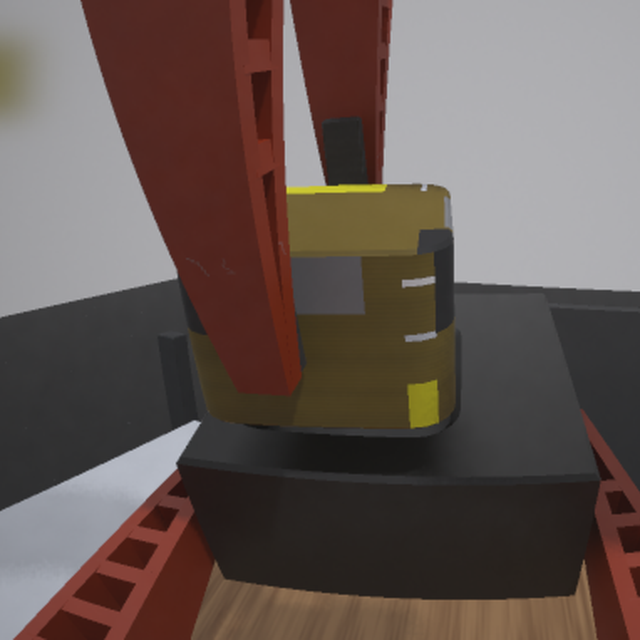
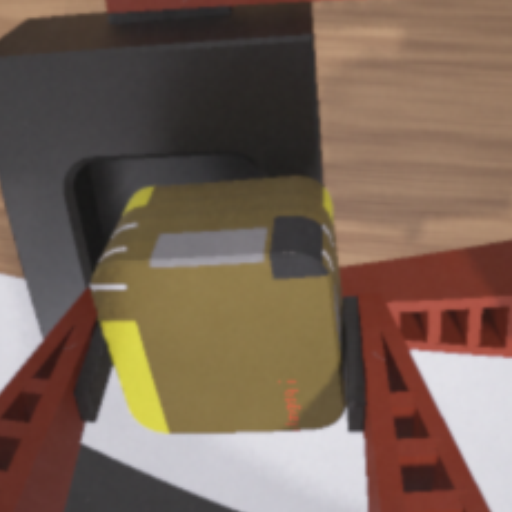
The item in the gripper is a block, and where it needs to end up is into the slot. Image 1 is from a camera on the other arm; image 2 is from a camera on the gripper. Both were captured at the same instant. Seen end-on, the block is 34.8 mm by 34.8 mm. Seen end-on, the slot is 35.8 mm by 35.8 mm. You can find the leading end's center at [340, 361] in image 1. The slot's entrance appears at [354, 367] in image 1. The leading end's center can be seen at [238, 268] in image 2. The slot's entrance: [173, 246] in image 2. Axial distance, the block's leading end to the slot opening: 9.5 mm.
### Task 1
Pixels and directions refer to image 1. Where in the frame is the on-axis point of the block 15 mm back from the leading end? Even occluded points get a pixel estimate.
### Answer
[330, 270]
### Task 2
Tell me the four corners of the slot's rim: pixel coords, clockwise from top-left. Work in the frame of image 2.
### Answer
[65, 165], [258, 156], [276, 319], [101, 322]
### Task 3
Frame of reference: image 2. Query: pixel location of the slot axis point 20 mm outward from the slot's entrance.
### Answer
[154, 309]
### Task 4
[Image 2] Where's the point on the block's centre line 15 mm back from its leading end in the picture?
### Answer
[228, 320]
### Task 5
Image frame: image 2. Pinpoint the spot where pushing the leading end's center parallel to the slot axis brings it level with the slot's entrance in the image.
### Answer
[242, 239]
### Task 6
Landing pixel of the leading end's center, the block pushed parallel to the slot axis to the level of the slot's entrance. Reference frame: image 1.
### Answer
[346, 411]
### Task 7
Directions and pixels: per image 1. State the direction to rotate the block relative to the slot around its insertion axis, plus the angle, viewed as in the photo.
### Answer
clockwise, 2°
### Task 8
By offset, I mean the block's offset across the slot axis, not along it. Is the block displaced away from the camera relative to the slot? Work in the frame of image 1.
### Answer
No
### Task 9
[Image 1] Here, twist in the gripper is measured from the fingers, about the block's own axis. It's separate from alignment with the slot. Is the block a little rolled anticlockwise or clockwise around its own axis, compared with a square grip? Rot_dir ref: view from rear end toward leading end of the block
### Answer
anticlockwise
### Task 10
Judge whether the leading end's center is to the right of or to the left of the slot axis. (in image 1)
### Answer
left
